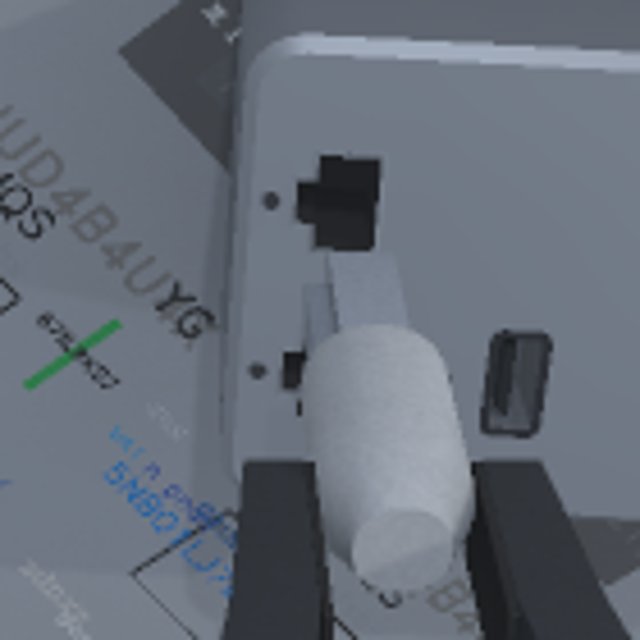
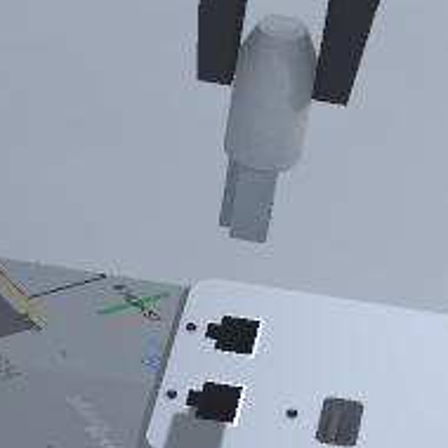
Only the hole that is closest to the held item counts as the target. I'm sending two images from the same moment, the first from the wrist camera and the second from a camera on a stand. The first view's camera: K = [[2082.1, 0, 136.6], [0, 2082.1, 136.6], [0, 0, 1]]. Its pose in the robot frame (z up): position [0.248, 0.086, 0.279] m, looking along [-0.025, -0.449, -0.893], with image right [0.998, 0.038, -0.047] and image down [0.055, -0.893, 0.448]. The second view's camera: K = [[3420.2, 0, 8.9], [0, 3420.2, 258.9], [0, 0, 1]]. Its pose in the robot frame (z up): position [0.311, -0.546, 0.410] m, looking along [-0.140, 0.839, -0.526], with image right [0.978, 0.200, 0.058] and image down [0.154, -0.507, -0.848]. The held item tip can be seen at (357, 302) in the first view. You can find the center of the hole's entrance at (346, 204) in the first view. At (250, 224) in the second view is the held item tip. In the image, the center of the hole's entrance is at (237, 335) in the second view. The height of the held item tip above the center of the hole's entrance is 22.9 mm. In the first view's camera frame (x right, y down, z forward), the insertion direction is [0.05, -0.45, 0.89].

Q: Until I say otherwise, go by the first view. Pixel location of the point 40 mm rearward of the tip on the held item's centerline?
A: (402, 548)
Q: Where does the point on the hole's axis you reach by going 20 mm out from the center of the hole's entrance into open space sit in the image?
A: (355, 296)
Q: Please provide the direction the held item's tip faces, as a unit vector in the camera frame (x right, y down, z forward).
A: [0.00, -0.45, 0.89]
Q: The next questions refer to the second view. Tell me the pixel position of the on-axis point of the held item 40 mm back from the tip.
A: (283, 28)
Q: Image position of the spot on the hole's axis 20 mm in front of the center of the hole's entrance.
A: (247, 241)
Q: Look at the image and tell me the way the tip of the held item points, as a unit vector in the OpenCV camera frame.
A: [-0.10, 0.84, 0.53]
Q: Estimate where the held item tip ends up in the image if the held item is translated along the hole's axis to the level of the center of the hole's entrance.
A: (238, 332)
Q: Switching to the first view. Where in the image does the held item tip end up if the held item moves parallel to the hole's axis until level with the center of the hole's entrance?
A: (348, 196)
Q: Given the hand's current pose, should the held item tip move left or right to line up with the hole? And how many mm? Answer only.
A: Left, 0.2 mm
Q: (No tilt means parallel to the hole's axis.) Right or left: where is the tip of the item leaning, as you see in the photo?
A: left
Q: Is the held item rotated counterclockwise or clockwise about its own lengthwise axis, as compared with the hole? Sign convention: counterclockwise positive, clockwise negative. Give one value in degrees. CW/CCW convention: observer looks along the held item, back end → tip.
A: 2
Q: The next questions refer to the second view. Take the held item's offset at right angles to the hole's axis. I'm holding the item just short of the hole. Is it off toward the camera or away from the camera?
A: It's off away from the camera.
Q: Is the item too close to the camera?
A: No.
